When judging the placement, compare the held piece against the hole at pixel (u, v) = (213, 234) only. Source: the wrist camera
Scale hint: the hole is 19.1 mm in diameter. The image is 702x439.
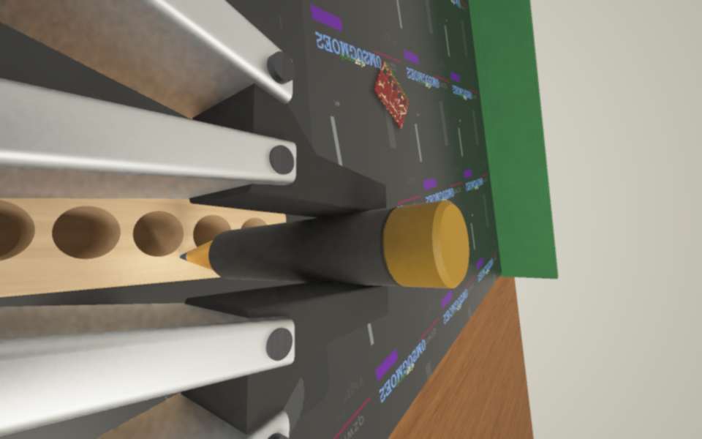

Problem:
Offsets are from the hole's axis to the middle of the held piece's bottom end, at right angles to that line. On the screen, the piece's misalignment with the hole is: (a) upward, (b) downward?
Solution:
(b) downward

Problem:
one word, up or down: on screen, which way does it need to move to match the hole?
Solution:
up

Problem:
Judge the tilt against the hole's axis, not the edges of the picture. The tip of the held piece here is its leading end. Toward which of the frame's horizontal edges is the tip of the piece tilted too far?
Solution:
Toward the bottom edge

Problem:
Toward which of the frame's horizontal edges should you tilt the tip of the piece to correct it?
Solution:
Toward the top edge

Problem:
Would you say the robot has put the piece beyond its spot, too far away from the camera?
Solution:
No

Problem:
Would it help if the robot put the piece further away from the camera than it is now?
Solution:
Yes

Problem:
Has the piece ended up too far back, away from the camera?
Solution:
No
